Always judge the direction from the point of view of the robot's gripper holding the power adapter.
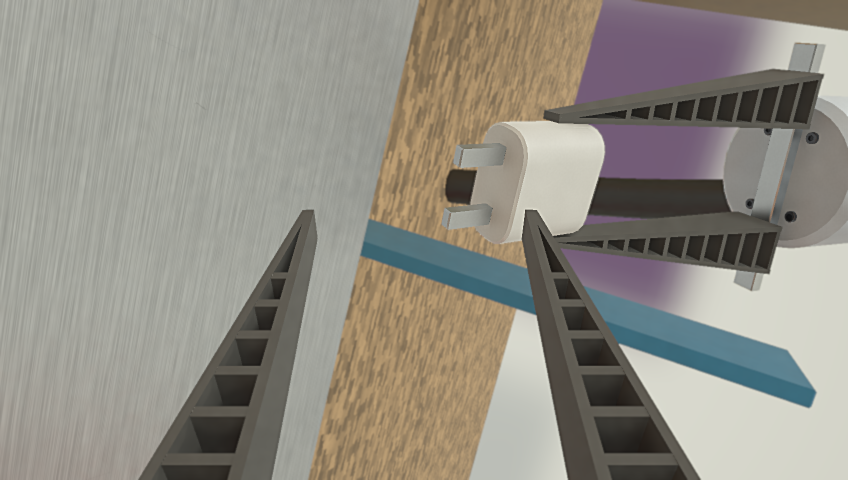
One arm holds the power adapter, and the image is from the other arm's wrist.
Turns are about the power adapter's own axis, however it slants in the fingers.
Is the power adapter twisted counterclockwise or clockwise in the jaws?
counterclockwise
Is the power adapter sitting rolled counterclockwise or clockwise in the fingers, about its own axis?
counterclockwise
